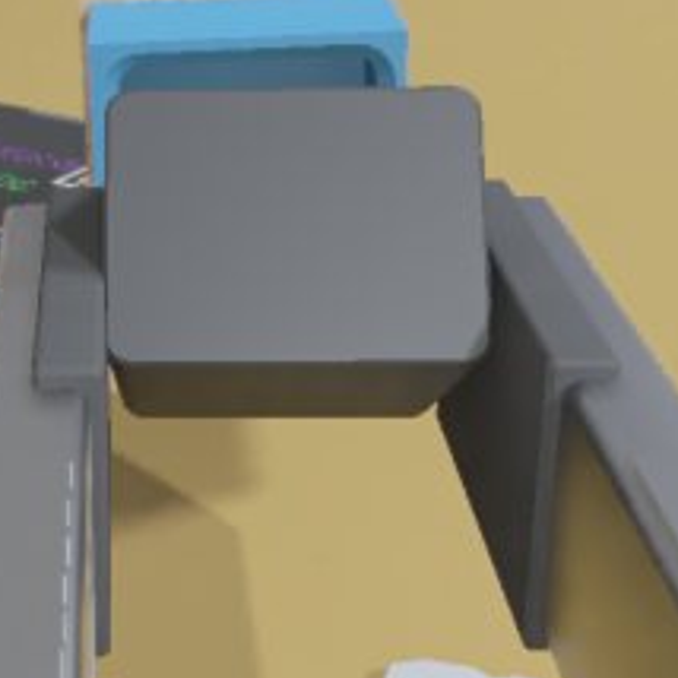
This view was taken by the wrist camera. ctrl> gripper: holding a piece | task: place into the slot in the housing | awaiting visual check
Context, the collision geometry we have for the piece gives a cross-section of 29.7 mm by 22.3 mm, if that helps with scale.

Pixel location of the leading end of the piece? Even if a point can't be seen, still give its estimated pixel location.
(274,304)
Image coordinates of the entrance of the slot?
(249,159)
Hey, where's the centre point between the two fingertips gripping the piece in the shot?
(274,305)
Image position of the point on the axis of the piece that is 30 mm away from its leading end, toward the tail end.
(291,235)
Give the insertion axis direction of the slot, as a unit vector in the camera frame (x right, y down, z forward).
[0.02, -0.37, 0.93]
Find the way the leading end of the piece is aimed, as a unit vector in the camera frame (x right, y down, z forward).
[0.05, 0.22, 0.97]
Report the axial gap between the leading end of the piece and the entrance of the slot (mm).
43.2 mm
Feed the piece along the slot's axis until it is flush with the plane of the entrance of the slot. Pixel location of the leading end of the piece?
(248,161)
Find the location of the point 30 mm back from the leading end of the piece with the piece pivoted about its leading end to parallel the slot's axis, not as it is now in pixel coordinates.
(302,453)
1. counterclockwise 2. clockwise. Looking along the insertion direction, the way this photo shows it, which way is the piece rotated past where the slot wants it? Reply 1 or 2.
2
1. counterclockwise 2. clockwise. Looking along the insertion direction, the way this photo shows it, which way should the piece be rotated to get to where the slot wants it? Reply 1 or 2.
1
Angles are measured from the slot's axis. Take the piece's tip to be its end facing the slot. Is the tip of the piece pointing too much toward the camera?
No
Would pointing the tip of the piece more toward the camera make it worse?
No
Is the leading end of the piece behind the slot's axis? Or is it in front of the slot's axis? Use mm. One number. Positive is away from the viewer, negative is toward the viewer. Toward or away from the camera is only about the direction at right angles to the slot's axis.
0.3
